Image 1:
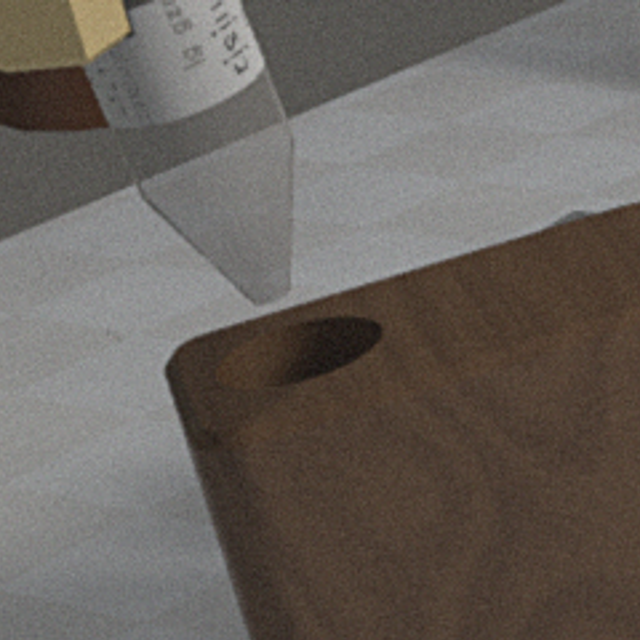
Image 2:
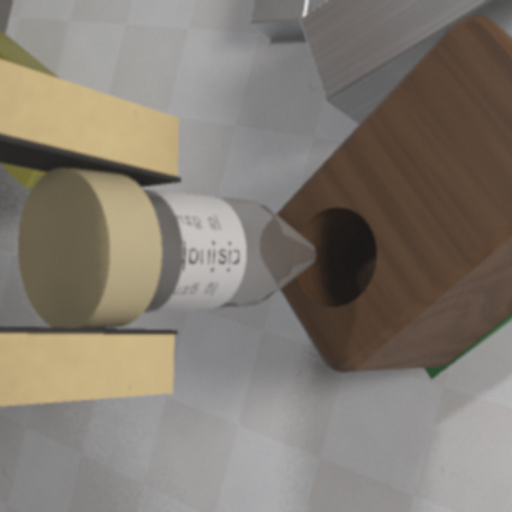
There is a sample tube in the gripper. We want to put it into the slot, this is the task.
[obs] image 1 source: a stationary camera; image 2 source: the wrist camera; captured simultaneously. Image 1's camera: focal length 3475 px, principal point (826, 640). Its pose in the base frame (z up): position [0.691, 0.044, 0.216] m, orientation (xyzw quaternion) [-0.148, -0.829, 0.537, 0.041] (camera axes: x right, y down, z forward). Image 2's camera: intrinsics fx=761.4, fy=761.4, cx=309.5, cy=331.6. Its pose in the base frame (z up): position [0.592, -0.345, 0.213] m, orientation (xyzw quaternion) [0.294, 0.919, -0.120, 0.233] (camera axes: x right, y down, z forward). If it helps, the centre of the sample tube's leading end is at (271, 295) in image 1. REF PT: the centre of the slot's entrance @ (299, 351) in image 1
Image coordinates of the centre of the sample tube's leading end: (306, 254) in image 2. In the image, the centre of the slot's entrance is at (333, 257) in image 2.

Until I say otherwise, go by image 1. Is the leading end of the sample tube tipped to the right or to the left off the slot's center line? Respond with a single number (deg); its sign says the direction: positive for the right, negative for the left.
5
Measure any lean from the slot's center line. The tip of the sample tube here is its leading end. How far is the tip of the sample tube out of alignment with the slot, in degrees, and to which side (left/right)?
5 degrees, right
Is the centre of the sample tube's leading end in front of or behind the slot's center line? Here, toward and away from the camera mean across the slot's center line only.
behind
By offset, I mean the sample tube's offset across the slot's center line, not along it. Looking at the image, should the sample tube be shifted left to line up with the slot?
No
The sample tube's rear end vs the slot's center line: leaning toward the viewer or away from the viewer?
toward
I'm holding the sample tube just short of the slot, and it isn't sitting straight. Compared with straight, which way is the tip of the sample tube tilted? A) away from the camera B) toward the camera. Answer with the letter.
A
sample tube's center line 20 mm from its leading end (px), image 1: (217, 167)
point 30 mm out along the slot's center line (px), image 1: (239, 152)
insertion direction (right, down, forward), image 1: [0.21, 0.87, 0.44]
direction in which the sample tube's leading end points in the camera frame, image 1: [0.29, 0.83, 0.48]
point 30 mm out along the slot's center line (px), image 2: (253, 244)
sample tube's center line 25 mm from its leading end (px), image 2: (229, 253)
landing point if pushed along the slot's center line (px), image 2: (327, 257)
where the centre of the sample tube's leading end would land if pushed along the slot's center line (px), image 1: (288, 352)
